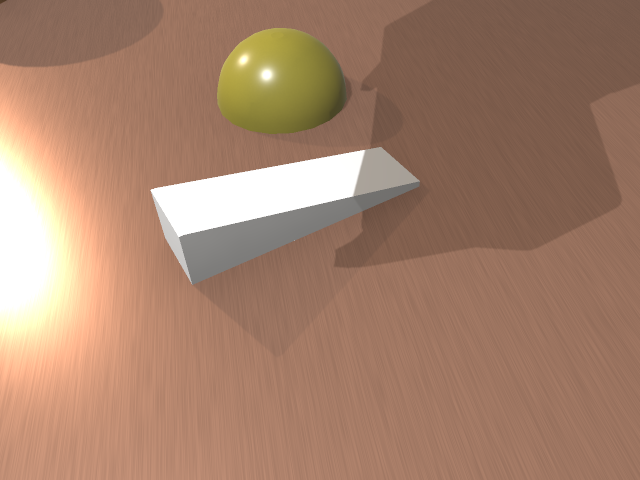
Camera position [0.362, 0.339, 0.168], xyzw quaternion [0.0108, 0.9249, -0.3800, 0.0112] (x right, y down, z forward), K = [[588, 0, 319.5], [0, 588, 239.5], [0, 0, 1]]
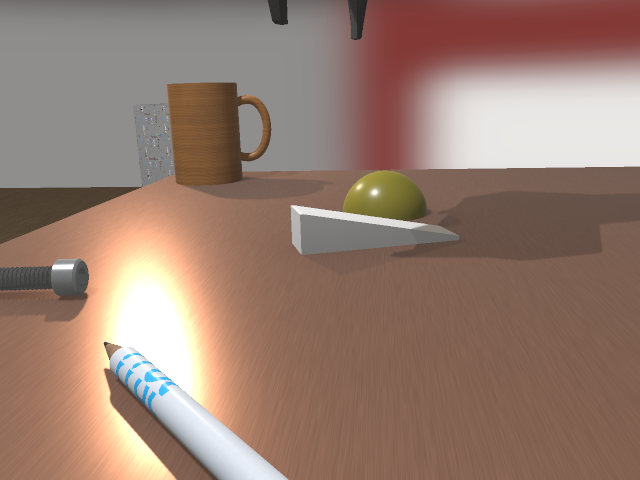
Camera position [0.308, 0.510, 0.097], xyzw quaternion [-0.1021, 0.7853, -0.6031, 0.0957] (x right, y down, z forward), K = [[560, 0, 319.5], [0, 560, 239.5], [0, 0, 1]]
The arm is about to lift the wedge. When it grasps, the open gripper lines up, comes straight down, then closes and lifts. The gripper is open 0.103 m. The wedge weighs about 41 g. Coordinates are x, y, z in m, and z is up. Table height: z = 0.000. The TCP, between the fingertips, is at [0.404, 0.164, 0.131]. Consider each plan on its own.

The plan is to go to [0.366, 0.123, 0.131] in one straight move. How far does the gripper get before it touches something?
All the way

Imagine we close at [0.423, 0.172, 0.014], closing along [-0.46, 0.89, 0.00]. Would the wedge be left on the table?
No.

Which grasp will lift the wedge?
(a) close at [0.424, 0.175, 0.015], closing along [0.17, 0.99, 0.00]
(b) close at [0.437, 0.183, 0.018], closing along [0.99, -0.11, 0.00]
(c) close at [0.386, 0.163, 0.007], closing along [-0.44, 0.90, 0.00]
(c)

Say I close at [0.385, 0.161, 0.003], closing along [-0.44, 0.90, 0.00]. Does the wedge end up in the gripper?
Yes.

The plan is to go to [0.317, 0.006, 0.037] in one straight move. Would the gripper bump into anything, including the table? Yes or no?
No

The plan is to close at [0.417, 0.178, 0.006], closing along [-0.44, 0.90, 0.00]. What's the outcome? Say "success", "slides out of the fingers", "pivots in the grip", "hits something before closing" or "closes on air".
success

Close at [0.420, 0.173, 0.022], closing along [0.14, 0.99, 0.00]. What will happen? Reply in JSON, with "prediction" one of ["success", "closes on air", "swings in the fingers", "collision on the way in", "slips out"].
{"prediction": "slips out"}

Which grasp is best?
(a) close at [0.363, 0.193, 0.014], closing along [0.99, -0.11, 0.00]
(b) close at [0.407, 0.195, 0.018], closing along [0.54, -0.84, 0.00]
(b)

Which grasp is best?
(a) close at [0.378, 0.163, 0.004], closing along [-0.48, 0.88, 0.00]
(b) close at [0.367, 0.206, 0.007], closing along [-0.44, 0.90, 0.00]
(a)
